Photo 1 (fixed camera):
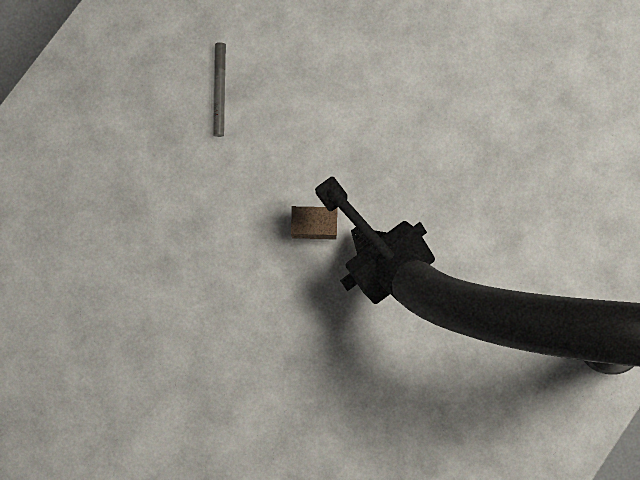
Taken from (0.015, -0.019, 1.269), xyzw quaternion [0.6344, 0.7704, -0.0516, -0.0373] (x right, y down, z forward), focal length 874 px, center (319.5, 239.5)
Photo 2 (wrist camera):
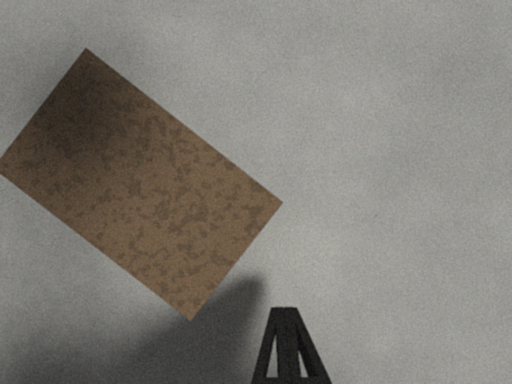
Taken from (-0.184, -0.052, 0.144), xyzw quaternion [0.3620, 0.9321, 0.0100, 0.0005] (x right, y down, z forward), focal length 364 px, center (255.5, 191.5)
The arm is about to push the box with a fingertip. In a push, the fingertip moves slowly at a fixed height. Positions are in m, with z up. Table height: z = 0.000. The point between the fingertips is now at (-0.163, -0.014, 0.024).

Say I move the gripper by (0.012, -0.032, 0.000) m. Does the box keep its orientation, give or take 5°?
No
